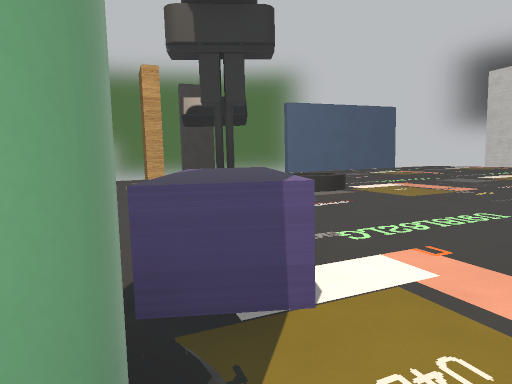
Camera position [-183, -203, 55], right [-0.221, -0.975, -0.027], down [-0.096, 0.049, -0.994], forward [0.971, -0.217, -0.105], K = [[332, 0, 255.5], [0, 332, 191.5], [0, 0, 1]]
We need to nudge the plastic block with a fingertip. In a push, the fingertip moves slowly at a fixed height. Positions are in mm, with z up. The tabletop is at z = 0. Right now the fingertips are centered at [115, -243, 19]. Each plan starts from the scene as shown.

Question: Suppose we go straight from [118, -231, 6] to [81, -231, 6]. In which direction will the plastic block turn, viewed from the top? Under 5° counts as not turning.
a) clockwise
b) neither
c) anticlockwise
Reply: b

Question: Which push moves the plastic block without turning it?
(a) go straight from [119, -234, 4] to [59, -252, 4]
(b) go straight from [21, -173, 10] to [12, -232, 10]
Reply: (b)

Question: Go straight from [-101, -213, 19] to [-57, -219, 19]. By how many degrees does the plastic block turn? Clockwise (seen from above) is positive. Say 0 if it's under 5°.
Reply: 0
